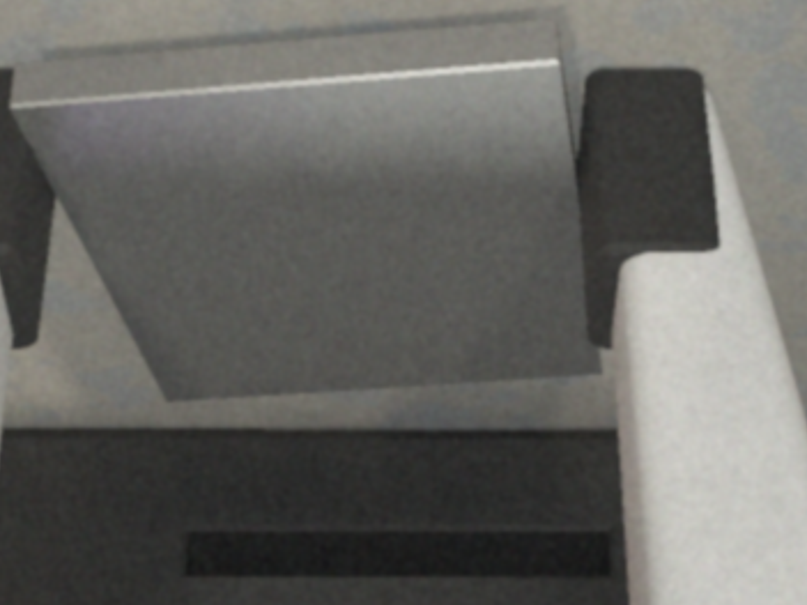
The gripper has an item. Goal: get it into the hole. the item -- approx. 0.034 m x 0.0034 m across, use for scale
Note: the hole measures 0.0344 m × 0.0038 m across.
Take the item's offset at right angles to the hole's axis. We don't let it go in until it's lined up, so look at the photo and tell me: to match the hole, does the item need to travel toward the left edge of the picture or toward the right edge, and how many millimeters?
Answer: Toward the right edge, 1.3 mm

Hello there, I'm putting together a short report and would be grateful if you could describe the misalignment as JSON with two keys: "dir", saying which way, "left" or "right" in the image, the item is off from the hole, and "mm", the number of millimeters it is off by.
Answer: {"dir": "left", "mm": 1.3}

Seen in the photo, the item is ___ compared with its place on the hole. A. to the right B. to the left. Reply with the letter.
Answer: B

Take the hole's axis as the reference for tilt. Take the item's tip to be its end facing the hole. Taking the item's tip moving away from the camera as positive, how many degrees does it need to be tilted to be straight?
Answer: -1.6°

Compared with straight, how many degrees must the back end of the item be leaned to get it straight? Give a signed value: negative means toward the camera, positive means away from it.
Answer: +1.6°

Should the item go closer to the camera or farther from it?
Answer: Closer

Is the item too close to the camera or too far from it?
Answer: Too far

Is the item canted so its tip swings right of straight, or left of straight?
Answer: Right

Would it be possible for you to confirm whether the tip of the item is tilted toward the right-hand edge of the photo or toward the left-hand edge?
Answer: It is tilted toward the right-hand edge.

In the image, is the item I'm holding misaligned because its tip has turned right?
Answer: Yes
